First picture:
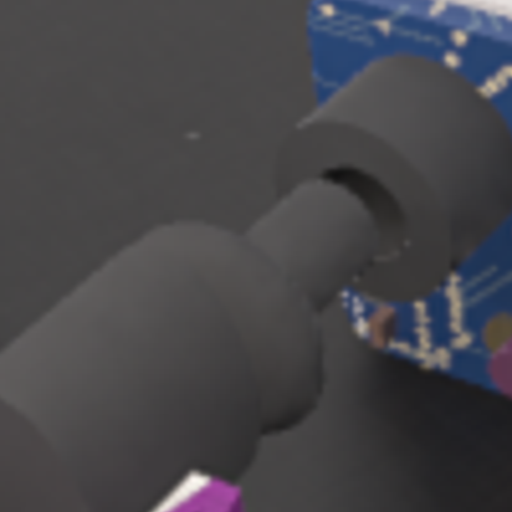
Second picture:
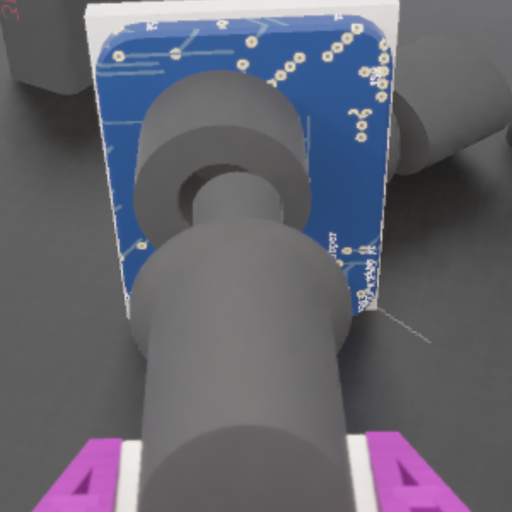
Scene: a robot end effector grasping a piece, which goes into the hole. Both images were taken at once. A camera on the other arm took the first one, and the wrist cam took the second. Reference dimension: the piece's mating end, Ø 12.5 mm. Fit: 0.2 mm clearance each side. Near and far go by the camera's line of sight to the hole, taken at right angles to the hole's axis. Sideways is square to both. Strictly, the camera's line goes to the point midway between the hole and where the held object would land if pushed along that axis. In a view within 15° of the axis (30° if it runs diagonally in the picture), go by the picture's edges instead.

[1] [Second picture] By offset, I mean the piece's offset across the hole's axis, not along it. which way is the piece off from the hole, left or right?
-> right

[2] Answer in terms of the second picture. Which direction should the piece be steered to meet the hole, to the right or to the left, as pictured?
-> It should be steered to the left.

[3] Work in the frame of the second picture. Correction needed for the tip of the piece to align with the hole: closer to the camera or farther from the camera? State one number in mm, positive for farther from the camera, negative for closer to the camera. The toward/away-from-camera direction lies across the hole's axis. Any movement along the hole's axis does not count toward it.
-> +4

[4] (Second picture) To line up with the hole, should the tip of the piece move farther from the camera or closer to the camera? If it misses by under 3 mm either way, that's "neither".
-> farther

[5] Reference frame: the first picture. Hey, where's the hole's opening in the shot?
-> (361, 213)

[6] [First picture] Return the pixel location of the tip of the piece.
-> (337, 223)

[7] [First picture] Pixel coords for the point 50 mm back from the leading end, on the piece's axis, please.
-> (56, 482)

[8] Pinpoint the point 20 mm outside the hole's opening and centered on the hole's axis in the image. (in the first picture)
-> (263, 304)

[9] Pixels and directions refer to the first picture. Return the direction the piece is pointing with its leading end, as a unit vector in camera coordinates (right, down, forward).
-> [0.52, -0.52, 0.67]

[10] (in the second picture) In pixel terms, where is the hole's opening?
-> (222, 203)

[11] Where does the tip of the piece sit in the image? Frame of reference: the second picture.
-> (237, 208)

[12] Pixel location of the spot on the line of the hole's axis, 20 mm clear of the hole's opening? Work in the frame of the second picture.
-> (223, 289)

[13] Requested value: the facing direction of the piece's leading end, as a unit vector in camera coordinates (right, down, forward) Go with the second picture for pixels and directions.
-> [-0.02, -0.64, 0.77]

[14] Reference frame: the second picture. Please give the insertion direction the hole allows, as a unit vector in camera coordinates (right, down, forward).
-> [-0.02, -0.64, 0.77]

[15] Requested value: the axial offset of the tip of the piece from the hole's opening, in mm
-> 8 mm

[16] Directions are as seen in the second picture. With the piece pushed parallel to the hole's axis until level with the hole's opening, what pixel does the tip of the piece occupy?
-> (236, 178)

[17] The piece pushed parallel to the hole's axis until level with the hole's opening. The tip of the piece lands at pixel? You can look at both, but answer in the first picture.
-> (373, 190)

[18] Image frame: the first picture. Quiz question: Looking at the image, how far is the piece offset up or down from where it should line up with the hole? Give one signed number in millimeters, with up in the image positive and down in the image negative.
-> +1 mm
